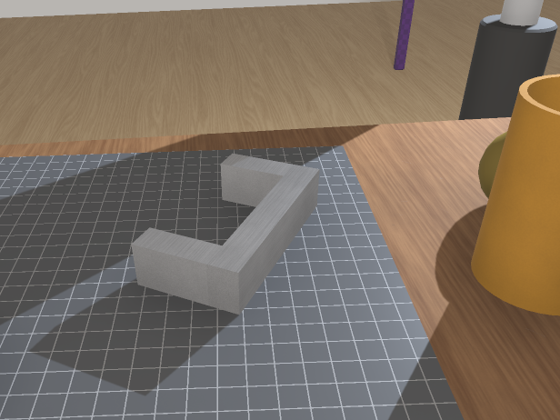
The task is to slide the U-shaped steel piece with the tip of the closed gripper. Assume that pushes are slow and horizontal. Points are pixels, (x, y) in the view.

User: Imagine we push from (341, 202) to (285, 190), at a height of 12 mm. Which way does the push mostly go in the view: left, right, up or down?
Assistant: left

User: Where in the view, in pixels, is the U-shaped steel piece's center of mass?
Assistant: (249, 225)

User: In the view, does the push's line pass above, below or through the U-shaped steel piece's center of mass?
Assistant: Above it

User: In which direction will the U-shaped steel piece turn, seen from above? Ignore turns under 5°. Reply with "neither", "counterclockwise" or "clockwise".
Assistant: counterclockwise
